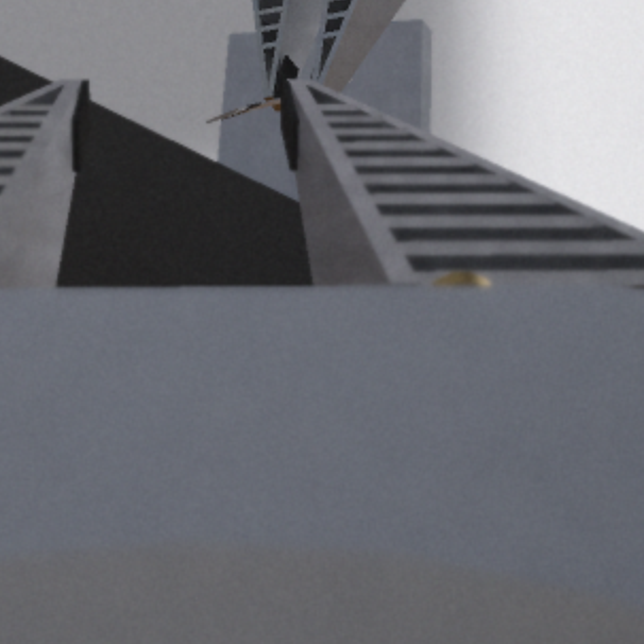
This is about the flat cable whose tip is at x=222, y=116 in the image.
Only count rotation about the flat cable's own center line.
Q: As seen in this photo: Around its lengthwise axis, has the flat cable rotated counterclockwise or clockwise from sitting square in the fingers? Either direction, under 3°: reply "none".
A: Counterclockwise
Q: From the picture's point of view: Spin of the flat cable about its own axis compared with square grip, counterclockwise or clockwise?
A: Counterclockwise
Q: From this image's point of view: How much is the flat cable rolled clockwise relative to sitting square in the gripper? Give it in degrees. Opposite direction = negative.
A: -12
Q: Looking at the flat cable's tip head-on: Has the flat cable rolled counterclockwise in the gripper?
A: Yes
